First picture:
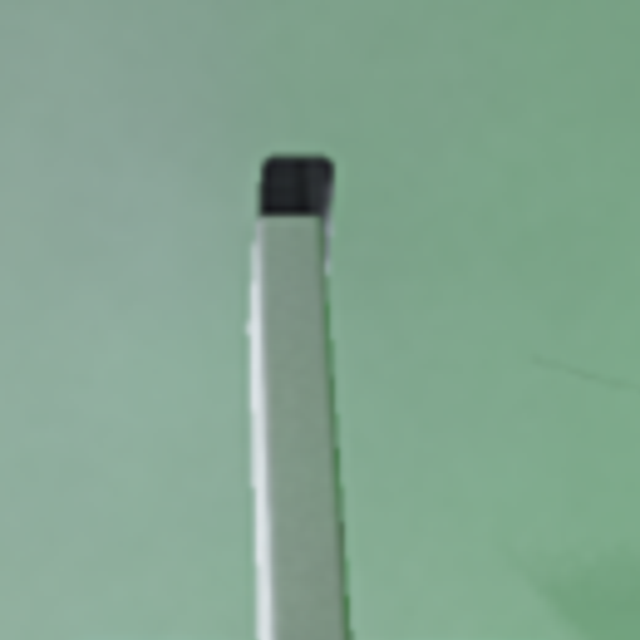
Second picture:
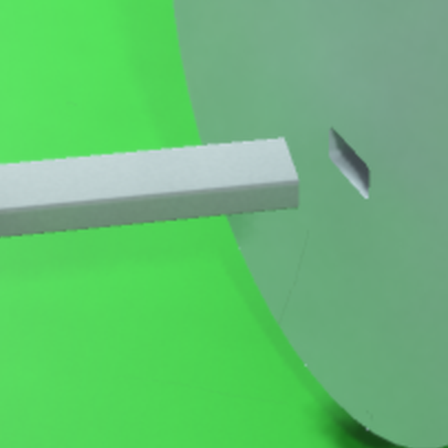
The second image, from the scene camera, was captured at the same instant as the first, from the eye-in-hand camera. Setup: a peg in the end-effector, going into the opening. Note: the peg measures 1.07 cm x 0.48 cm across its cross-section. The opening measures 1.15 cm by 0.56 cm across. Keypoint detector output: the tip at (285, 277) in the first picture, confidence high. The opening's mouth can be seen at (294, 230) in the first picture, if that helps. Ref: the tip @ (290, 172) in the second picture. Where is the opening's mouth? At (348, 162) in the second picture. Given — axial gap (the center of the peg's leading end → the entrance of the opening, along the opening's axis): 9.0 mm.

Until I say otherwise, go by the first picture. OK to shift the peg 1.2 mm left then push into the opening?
No. That move goes the wrong way. Tilt the peg's rear end 4° right and 15° toward the camera, pivoting on its tip. Shift the peg 1.2 mm right. Then guide it straight in.
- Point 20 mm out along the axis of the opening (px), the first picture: (312, 341)
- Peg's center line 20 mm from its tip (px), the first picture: (294, 468)
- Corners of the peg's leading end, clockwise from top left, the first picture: (256, 215), (324, 215), (312, 335), (249, 335)
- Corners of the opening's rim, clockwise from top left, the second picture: (329, 124), (370, 168), (368, 201), (328, 156)
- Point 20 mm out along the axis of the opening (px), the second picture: (217, 200)
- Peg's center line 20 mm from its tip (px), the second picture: (144, 186)
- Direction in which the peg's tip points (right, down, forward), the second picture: [0.98, -0.10, 0.18]
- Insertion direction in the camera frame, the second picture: [0.89, -0.26, 0.38]
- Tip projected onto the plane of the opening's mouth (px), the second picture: (349, 155)
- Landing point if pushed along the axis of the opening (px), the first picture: (278, 229)
